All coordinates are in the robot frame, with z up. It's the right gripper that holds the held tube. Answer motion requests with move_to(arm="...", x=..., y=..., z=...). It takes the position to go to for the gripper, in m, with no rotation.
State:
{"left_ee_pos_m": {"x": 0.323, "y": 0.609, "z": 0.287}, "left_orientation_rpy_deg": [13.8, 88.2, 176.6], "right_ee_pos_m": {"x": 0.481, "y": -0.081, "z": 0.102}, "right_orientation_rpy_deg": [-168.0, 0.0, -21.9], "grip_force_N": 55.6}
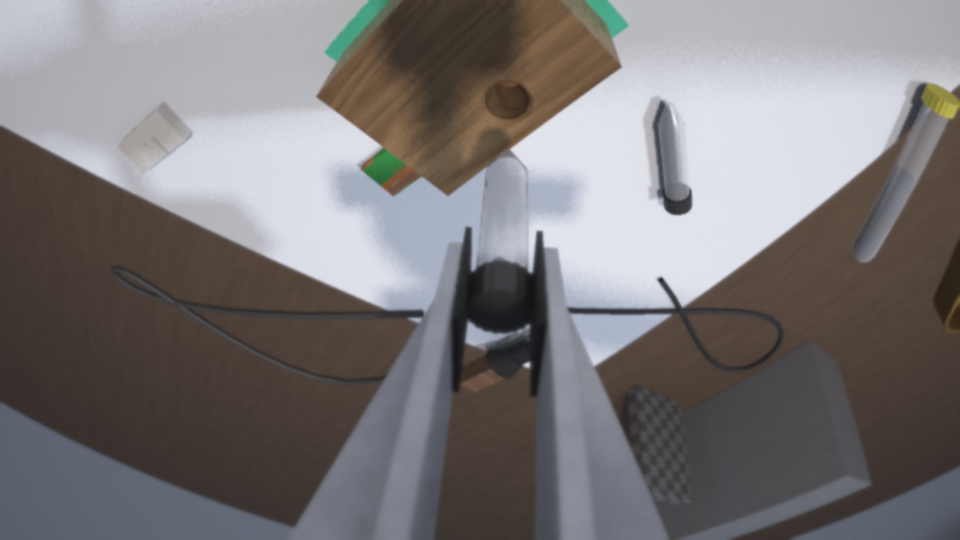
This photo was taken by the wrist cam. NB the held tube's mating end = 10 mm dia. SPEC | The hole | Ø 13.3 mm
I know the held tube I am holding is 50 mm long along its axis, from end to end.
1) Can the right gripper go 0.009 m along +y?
move_to(arm="right", x=0.481, y=-0.072, z=0.102)
